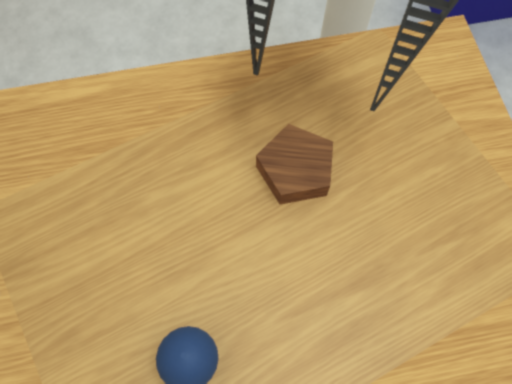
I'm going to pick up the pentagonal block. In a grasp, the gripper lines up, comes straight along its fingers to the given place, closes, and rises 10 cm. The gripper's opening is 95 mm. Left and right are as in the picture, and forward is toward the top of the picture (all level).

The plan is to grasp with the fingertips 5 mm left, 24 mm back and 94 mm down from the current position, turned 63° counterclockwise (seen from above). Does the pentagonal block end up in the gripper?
Yes
